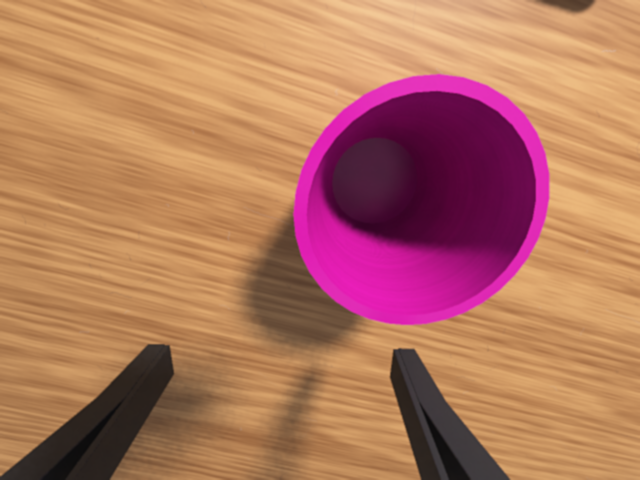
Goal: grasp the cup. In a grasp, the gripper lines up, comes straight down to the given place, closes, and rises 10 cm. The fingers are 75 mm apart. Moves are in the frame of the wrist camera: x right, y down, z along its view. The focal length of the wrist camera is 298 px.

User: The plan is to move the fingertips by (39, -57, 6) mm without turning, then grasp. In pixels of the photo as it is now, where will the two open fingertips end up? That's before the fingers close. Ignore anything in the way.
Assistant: (289, 195) and (494, 200)

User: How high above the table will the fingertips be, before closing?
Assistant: 42 mm

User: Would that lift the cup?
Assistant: Yes.
